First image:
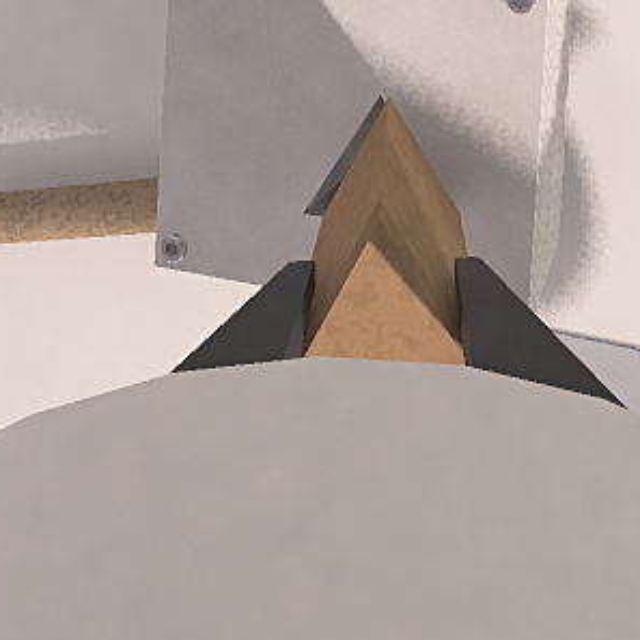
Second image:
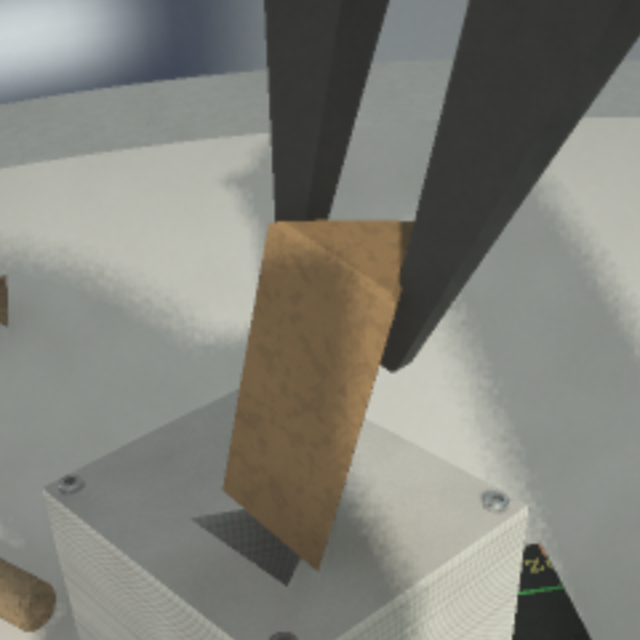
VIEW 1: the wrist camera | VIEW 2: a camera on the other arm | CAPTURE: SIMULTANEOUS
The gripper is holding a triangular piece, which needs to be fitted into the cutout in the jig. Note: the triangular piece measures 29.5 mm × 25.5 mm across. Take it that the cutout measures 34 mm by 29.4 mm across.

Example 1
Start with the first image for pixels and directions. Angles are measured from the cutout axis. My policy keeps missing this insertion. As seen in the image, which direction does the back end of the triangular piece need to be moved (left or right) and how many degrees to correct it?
Left, 16 degrees
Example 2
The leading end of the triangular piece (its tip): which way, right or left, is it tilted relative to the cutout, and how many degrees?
Left, 16°
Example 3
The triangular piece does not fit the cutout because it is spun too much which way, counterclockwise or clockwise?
counterclockwise
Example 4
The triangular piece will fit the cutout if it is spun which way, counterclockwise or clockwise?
clockwise
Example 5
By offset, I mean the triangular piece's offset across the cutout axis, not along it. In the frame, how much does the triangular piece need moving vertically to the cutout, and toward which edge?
4 mm, toward the bottom edge
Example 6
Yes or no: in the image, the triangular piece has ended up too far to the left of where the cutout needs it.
No
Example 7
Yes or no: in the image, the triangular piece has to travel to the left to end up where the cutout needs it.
Yes
